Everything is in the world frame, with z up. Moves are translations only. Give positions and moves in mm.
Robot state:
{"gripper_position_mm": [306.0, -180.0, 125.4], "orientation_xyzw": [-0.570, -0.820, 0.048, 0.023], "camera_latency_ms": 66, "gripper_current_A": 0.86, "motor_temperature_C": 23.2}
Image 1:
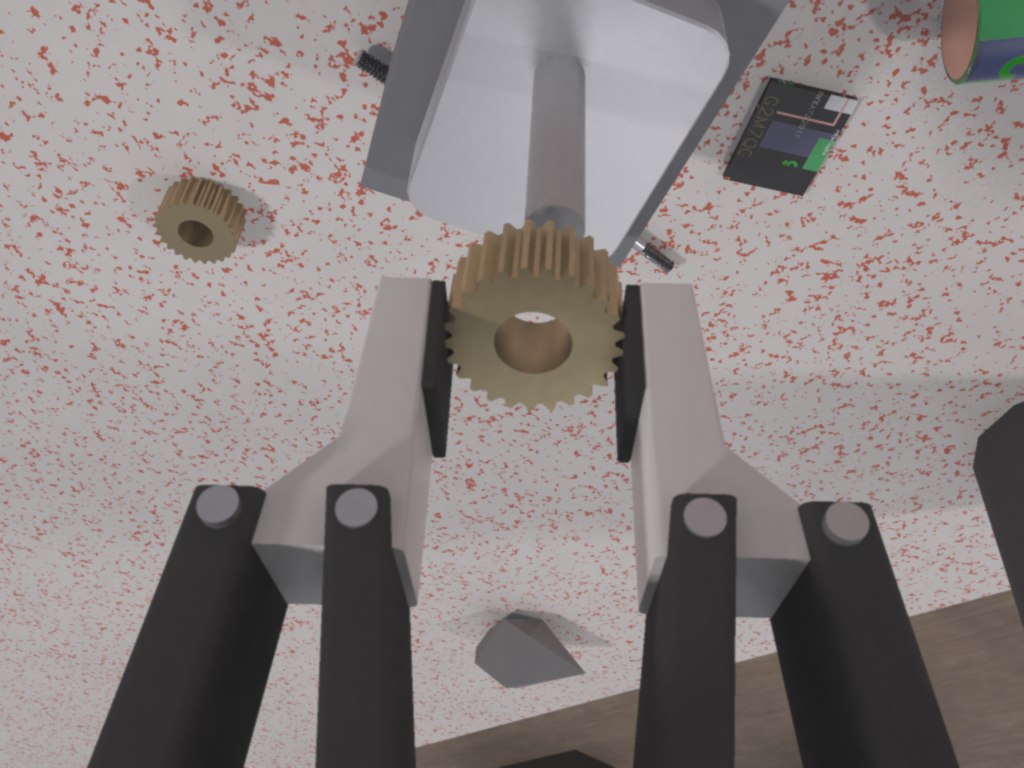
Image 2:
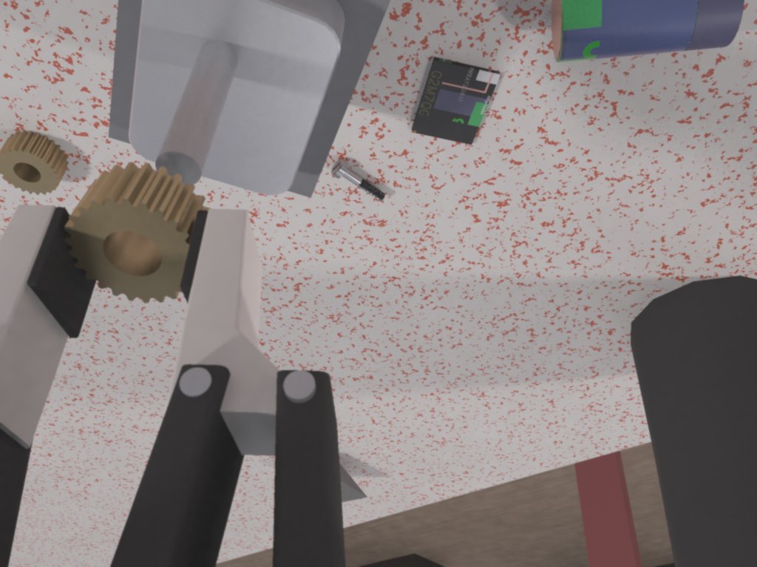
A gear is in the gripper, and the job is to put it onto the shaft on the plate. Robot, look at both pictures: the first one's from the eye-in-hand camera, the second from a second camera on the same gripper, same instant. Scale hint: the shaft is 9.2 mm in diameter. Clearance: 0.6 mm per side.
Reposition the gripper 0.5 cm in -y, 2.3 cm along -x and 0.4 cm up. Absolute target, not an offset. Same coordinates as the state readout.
[283.0, -185.0, 129.4]
